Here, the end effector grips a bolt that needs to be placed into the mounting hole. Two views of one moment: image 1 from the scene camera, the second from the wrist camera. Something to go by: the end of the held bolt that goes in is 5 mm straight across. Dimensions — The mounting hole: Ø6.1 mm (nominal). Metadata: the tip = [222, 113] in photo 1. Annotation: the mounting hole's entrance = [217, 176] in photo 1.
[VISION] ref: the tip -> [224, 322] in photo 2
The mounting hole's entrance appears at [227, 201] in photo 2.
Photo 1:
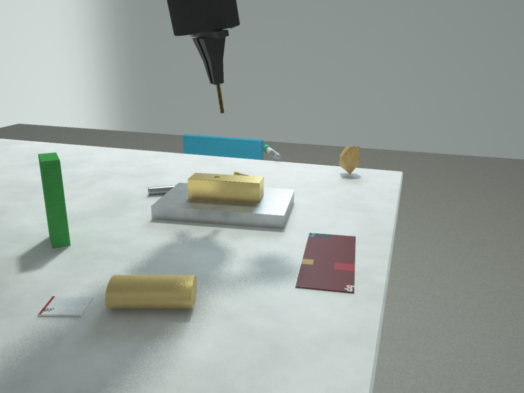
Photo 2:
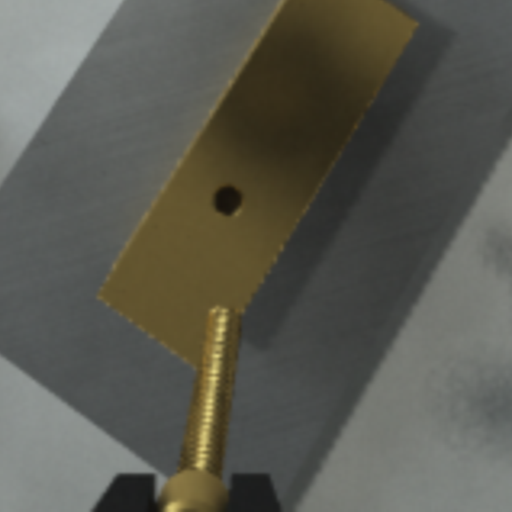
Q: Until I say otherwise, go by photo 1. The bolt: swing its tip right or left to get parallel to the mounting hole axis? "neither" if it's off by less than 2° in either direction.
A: left
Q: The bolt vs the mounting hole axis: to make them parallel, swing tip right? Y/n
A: no
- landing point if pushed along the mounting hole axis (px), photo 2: [256, 170]
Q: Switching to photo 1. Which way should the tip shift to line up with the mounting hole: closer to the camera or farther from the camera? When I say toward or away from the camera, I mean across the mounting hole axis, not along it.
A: farther
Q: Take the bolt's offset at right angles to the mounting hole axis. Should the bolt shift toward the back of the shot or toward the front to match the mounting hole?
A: Toward the back
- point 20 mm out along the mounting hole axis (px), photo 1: [216, 160]
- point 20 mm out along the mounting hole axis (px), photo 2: [218, 233]
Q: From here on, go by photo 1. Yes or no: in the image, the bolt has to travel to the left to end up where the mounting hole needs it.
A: Yes
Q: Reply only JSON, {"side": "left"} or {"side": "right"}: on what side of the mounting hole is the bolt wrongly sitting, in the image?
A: {"side": "right"}
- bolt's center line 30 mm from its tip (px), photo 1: [218, 85]
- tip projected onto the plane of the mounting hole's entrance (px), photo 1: [223, 177]
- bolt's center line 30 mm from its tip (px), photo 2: [197, 491]
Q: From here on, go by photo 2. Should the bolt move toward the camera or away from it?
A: away
